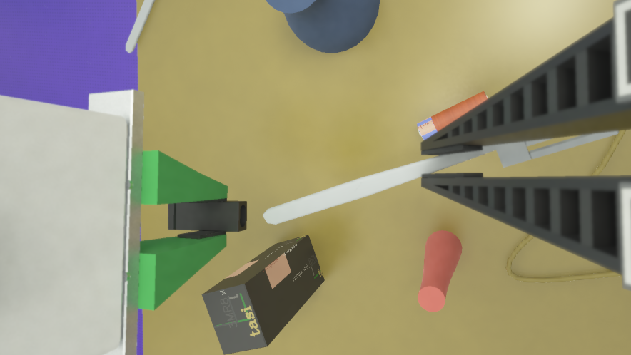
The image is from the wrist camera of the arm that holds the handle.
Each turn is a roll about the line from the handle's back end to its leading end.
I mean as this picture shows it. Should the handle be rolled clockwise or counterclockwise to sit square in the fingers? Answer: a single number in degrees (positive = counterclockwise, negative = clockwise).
-29
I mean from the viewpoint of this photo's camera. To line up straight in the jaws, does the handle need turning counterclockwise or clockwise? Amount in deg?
29 degrees clockwise
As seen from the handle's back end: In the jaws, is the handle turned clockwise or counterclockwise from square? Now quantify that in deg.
29 degrees counterclockwise
